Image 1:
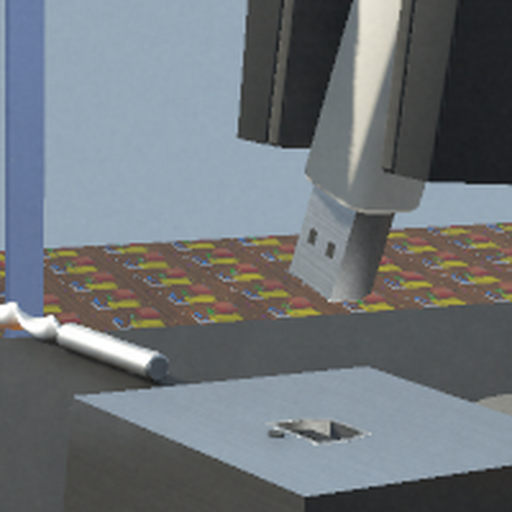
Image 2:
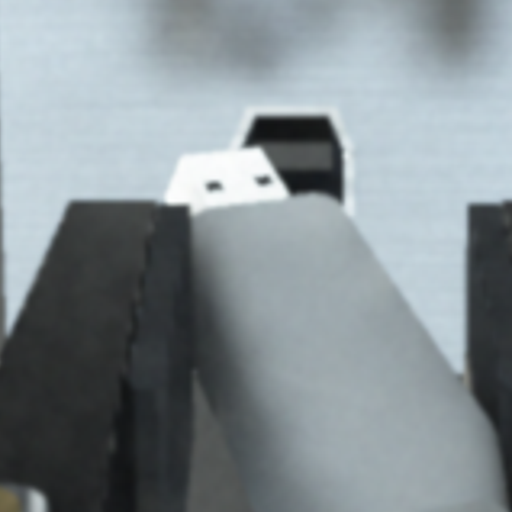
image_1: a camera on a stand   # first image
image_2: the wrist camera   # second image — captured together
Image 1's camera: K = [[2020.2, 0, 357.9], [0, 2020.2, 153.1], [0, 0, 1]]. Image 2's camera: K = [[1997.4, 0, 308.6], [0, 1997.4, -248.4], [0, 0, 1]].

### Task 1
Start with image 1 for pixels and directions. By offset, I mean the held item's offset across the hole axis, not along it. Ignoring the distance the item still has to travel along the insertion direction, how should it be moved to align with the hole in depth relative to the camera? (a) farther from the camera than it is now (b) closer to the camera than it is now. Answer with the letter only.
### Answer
b
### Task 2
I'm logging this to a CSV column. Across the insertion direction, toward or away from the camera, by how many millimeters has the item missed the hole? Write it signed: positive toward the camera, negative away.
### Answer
-6.4
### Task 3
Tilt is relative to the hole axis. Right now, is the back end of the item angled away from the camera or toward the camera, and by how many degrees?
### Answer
Toward the camera, 12 degrees
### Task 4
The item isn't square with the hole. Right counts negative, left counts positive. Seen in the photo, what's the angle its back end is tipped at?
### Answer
-11°
